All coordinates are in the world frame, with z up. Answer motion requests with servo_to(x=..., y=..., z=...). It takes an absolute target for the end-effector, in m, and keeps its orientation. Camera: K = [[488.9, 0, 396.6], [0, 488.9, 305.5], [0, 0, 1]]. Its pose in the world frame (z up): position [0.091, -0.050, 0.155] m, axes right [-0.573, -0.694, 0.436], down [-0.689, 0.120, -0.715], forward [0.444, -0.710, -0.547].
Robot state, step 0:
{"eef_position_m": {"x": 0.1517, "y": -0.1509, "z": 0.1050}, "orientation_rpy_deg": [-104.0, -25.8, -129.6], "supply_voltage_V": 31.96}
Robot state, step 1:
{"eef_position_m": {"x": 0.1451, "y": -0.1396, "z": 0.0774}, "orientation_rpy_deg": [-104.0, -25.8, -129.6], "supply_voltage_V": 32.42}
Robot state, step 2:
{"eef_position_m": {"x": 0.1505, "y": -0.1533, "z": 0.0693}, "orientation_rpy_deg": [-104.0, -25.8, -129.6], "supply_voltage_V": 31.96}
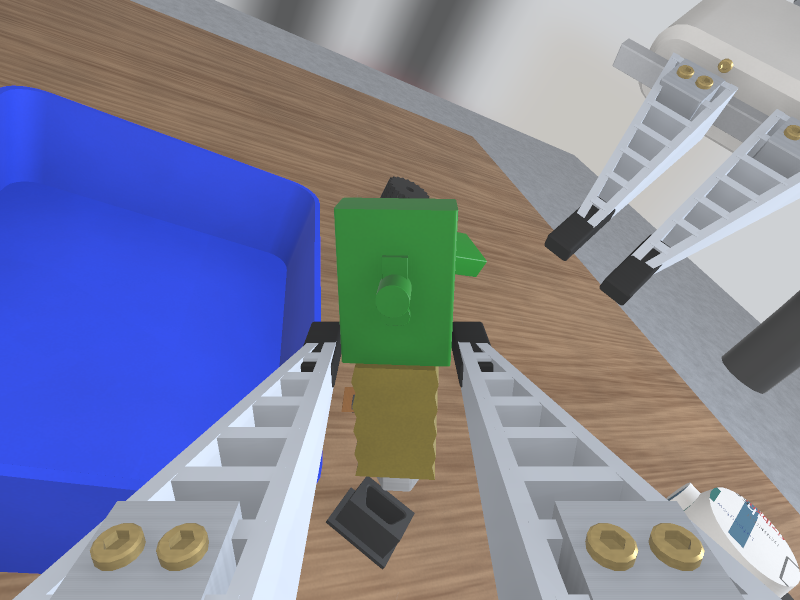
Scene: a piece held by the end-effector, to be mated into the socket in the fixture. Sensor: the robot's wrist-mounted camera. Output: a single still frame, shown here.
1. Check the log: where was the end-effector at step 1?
{"x": 0.1451, "y": -0.1396, "z": 0.0774}
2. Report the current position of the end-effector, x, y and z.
{"x": 0.1505, "y": -0.1533, "z": 0.0693}
